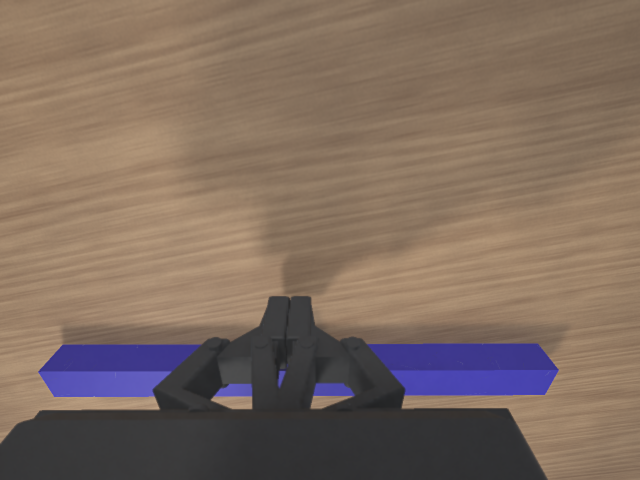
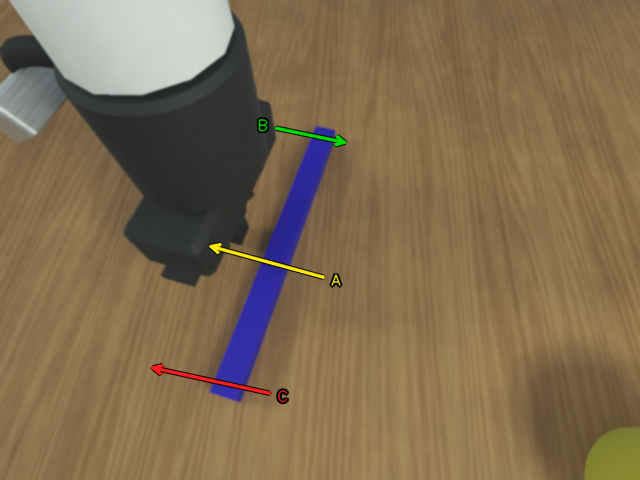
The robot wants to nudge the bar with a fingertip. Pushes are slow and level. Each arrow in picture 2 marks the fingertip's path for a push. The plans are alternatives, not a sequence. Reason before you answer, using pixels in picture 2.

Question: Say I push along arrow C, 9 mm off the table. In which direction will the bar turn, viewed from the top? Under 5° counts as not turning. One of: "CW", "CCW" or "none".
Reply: Center of mass: [284, 243]
Path: [269, 393] to [153, 367]
Looking along the push, its line passes 106 mm left of the center of mass.
Pushing on the left turns it clockwise.
Answer: CW

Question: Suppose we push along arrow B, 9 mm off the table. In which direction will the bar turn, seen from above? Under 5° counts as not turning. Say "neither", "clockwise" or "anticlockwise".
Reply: Center of mass: [284, 243]
Path: [276, 128] to [344, 142]
Looking along the push, its line passes 108 mm left of the center of mass.
Pushing on the left turns it clockwise.
Answer: clockwise
